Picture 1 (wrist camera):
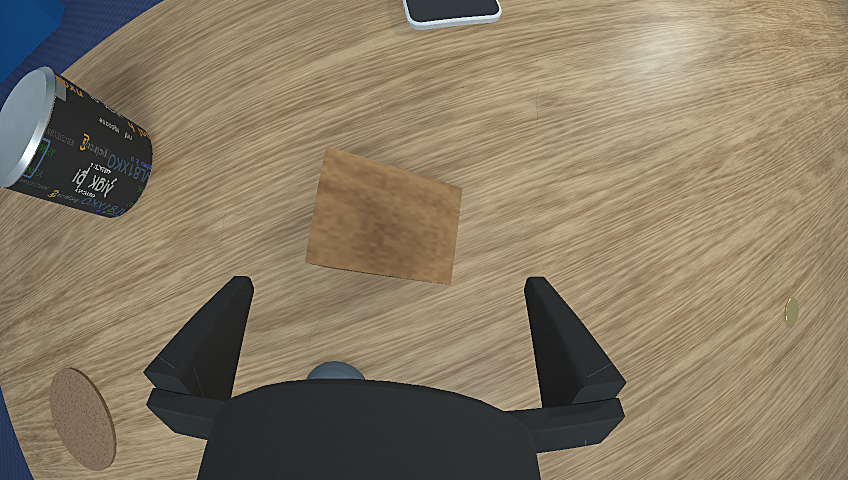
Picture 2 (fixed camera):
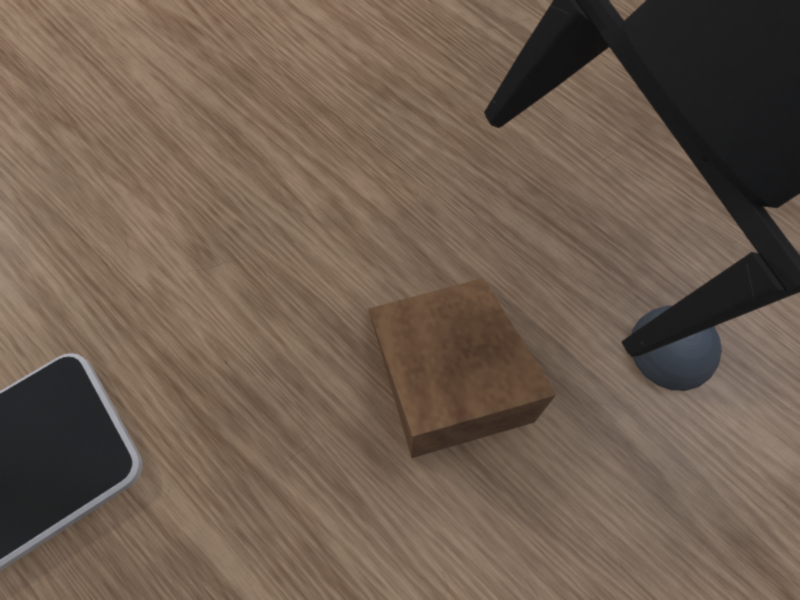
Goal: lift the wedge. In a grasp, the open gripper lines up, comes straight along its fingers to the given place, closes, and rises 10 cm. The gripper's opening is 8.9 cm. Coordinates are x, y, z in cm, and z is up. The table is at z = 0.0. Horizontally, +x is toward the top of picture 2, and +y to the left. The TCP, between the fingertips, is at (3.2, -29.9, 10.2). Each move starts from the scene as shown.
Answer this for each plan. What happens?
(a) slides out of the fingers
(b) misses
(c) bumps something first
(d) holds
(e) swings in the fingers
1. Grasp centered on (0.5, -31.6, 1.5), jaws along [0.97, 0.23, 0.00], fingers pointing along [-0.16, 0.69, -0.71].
b
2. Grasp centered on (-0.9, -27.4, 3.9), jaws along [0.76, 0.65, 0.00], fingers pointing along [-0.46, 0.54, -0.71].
a
